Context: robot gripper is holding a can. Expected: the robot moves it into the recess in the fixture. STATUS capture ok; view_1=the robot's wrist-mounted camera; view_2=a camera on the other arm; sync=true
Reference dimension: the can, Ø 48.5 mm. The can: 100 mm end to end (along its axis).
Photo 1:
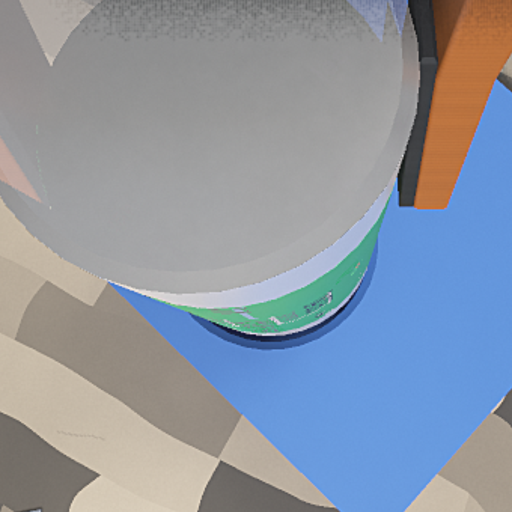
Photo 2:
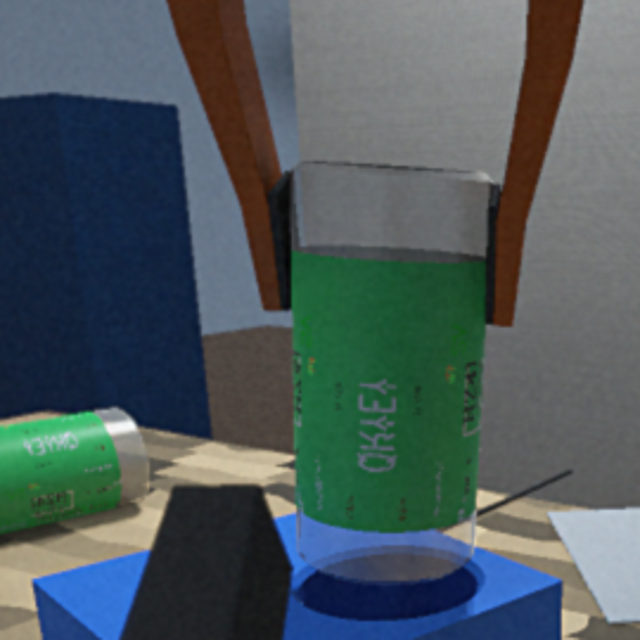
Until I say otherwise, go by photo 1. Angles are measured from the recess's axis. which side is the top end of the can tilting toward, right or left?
left
